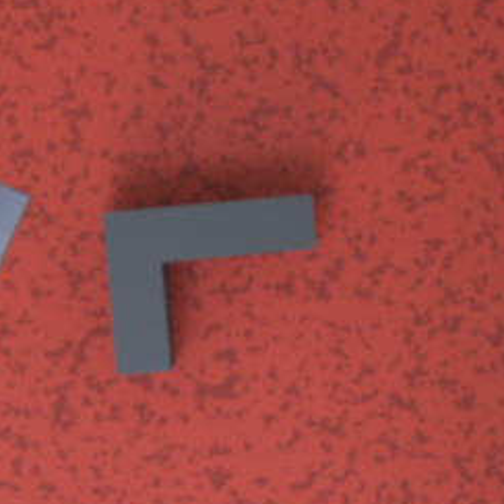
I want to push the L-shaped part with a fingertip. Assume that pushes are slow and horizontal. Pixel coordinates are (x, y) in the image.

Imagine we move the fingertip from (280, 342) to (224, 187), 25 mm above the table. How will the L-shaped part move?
It slides, and turns counterclockwise by about 40° (seen from above).
